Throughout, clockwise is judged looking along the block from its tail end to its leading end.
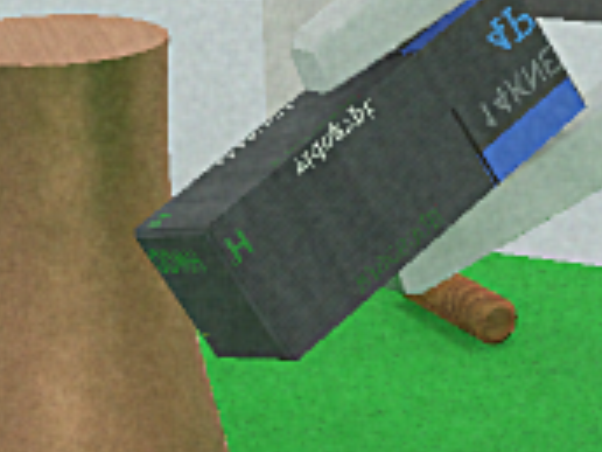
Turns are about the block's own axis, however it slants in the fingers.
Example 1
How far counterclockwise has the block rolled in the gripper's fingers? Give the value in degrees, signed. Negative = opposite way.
-13
